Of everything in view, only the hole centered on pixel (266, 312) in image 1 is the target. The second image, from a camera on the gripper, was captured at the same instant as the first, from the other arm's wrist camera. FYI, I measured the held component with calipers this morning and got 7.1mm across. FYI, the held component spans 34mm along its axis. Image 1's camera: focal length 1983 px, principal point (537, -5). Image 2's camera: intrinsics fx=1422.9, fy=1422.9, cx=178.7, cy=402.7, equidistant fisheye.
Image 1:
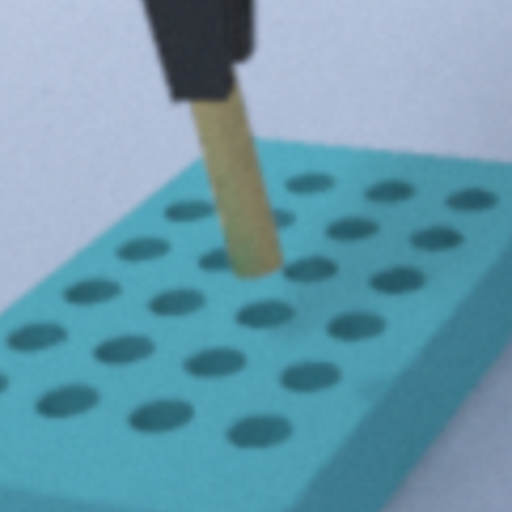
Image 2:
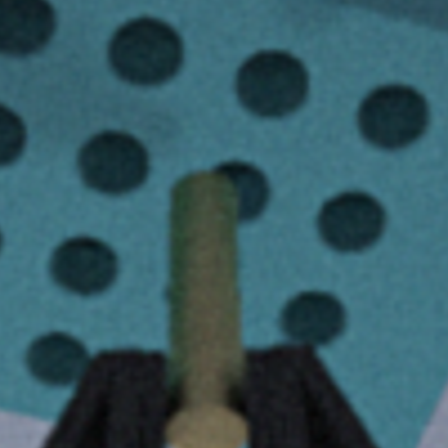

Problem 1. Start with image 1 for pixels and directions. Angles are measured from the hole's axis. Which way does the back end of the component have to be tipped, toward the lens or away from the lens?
Toward the lens
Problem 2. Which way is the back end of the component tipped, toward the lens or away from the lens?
Away from the lens
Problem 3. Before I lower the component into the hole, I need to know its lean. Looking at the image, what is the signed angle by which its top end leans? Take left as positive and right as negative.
7°
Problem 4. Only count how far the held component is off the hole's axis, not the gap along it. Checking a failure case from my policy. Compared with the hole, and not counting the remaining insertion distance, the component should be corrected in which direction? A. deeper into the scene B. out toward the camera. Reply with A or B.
A
